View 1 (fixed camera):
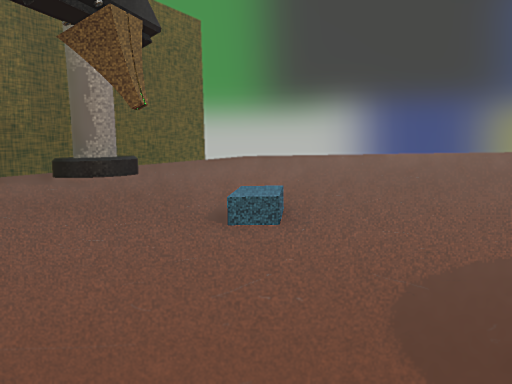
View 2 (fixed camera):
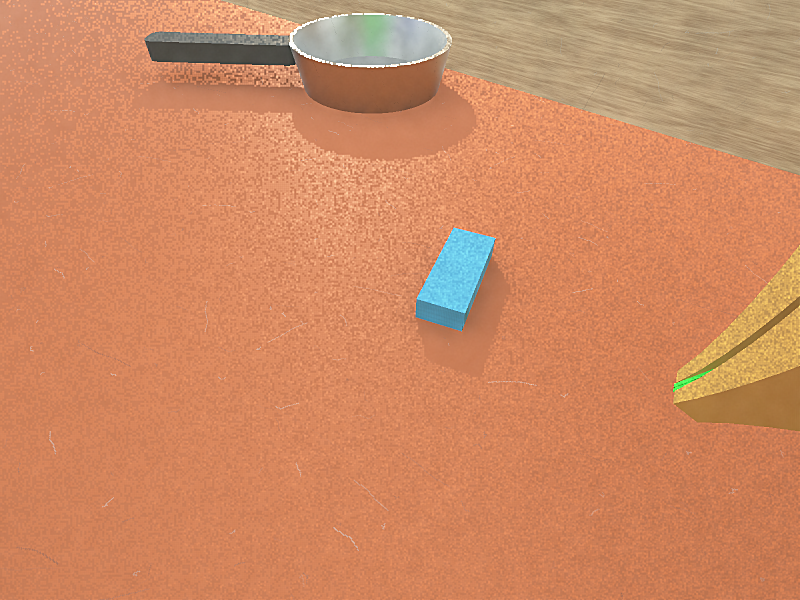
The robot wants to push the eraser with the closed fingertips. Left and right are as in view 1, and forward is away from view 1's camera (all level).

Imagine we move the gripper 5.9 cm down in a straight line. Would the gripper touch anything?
Yes.
